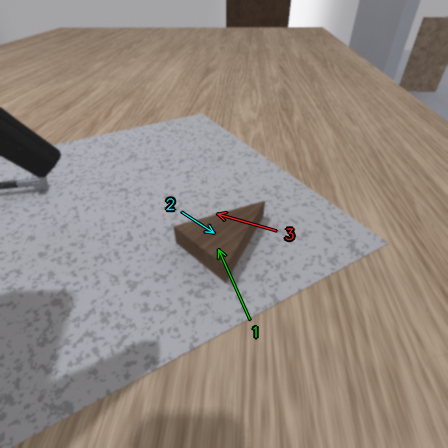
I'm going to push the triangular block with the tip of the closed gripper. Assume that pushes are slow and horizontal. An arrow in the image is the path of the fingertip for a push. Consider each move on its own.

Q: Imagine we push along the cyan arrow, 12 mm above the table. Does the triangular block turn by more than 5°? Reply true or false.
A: true

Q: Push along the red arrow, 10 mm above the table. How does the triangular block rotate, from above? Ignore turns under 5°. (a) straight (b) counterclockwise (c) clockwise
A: b

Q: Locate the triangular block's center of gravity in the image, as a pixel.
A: [222, 236]
